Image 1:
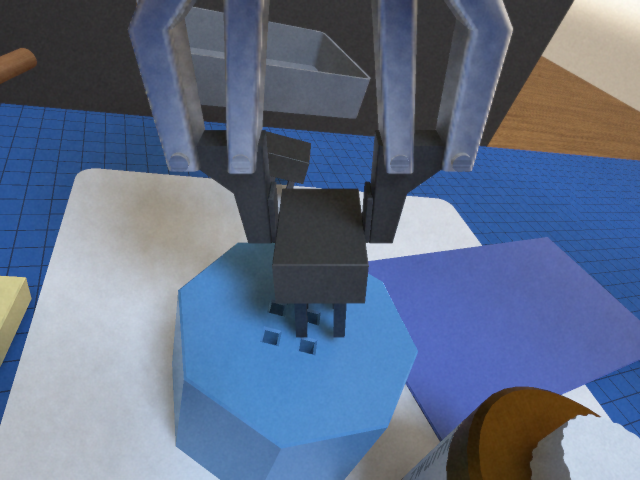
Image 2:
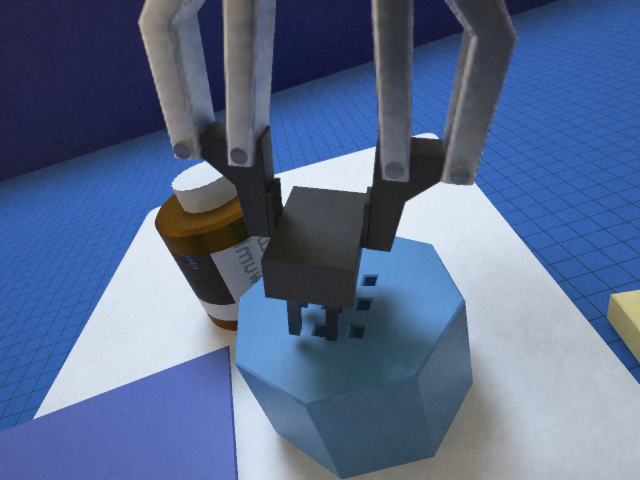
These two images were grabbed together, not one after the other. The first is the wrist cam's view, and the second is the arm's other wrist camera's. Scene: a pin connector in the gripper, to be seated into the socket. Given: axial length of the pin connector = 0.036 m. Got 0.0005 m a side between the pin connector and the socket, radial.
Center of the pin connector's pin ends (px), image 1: (320, 305)
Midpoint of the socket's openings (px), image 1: (294, 312)
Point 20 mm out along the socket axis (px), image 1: (309, 272)
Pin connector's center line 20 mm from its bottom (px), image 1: (320, 262)
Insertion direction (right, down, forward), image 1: [-0.27, 0.73, 0.62]
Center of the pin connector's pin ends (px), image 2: (320, 305)
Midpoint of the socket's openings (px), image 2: (346, 303)
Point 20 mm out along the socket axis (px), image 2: (332, 260)
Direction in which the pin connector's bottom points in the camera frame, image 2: [0.00, 0.78, 0.63]
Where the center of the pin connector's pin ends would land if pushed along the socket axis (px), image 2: (322, 311)
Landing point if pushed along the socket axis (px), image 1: (318, 309)
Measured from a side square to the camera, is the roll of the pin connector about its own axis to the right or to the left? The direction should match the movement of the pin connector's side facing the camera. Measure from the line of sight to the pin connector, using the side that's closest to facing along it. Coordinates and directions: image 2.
Left
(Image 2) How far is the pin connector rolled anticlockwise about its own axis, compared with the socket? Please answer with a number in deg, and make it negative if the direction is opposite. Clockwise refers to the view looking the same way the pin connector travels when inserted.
+5.3
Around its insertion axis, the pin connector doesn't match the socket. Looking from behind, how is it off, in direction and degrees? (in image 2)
Counter-clockwise by 5.3°
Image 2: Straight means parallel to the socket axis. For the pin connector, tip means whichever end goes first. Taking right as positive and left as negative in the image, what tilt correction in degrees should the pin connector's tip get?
13.9°
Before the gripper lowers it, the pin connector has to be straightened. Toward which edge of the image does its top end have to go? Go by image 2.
Left
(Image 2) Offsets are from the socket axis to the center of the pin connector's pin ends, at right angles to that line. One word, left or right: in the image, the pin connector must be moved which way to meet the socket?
right
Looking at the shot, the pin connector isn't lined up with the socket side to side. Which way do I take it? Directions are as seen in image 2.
Right
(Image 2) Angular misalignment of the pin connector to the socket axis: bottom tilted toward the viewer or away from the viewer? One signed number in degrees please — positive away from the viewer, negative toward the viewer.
+7.3
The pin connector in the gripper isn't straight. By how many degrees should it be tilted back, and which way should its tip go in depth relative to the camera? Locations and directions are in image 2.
7.3°, tip toward the camera
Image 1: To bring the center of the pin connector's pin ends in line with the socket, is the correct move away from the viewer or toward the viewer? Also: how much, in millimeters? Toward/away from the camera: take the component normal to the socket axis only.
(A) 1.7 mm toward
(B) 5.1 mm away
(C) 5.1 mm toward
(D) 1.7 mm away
C
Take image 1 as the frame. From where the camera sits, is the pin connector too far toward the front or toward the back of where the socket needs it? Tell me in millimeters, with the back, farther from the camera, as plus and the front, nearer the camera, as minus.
+5.1 mm
